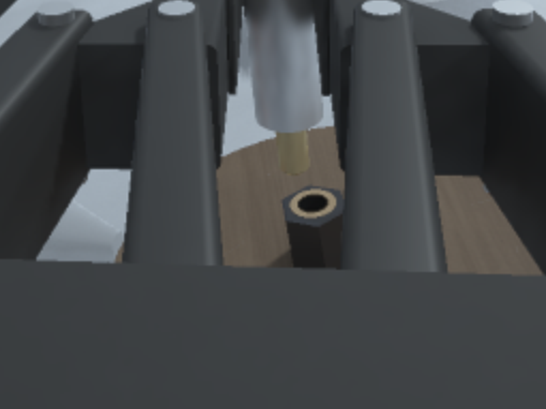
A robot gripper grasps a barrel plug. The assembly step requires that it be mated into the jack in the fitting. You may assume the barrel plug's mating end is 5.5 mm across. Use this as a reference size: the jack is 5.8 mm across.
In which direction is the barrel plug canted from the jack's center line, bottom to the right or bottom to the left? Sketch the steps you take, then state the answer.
Bottom at [294, 169]
30 mm back along its center line: [279, 15]
If it were straight, that would be at [267, 17]
The difference has a component of 12.0 px to the right
At about 5.88 px/mm, that's 12.0 / 5.88 = 2.0 mm
Its top leans asin(2.0 / 30) = 4° that way, so its bottom points to the left
So: Left
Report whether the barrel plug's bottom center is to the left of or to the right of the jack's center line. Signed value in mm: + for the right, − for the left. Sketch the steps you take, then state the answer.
Bottom at [294, 169], jack at [313, 203]
Gap along the axis ≈ 6.9 mm
Pushed straight in, it lands at [300, 202]
Its miss has a component of 12.5 px to the left
Scale that way ≈ 5.55 px/mm
Offset = 12.5 / 5.55 = 2.3 mm
So: -2.3
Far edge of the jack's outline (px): [311, 194]
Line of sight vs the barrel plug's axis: 58 deg
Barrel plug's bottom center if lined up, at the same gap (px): [307, 170]
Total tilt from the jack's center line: 4 deg
